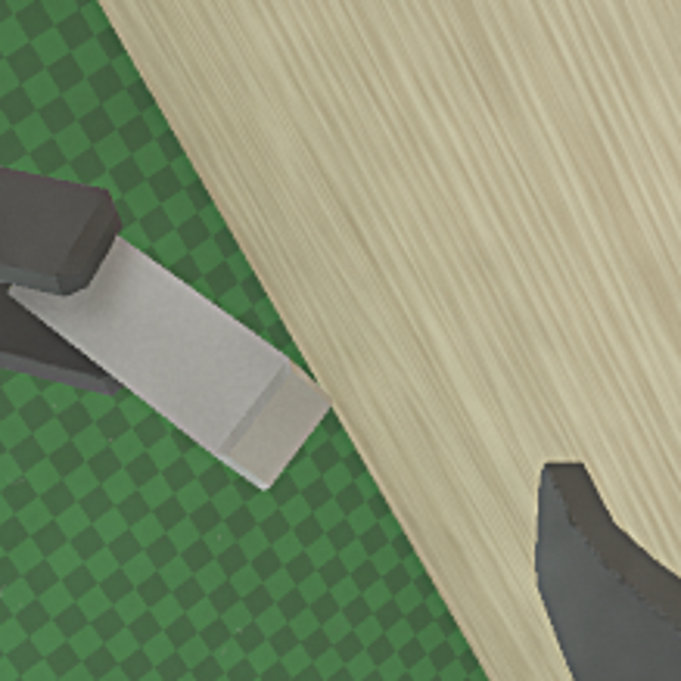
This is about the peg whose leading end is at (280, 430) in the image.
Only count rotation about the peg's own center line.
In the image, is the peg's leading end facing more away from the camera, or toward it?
toward
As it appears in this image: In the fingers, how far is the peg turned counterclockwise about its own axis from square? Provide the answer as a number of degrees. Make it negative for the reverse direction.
18
